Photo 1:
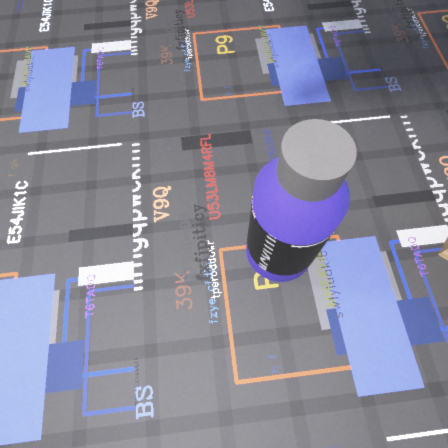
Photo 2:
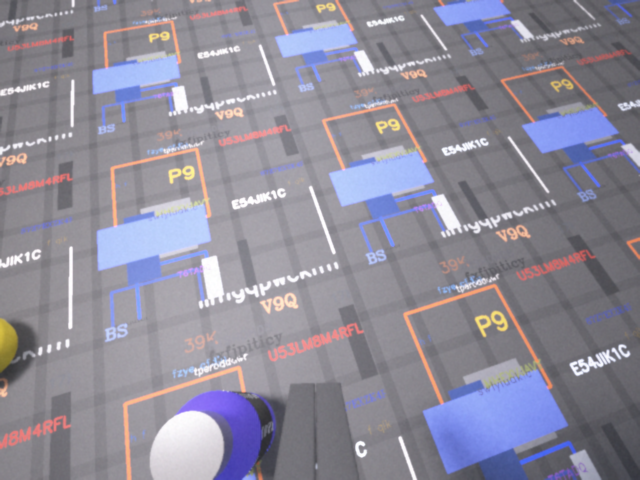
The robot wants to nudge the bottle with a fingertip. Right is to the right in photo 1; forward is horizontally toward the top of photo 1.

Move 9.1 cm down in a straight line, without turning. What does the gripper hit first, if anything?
Nothing
